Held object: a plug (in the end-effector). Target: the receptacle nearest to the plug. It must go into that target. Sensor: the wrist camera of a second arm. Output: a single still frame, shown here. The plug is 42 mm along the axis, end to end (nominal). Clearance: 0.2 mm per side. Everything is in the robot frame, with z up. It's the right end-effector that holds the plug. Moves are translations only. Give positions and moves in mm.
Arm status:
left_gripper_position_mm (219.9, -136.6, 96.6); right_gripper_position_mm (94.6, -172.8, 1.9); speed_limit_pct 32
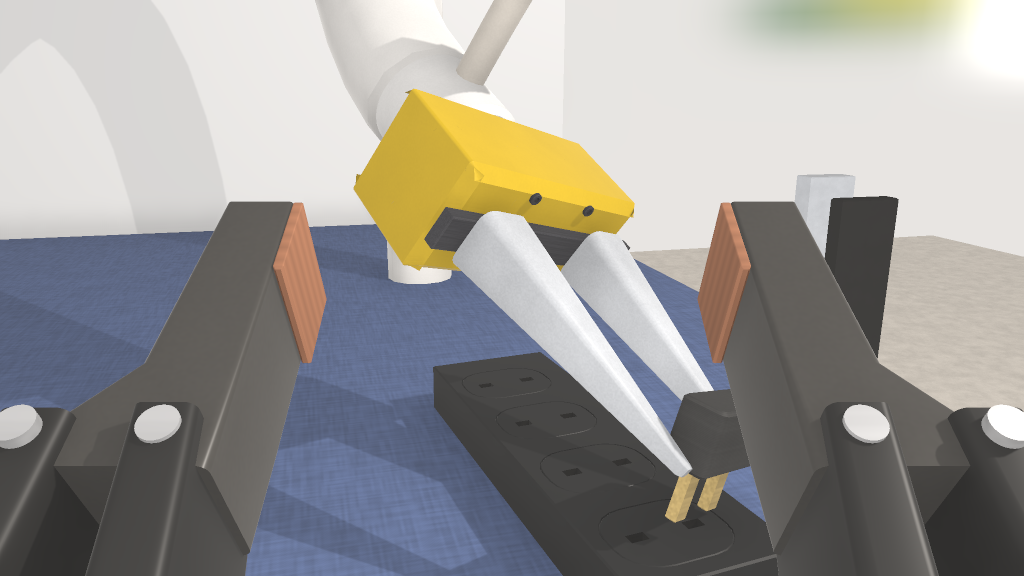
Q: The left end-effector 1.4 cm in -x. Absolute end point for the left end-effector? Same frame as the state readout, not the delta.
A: (205.9, -136.6, 96.6)
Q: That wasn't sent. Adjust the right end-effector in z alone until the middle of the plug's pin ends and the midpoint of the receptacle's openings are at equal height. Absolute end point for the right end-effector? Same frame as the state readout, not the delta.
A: (94.6, -172.8, -3.9)
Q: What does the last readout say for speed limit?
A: 32%
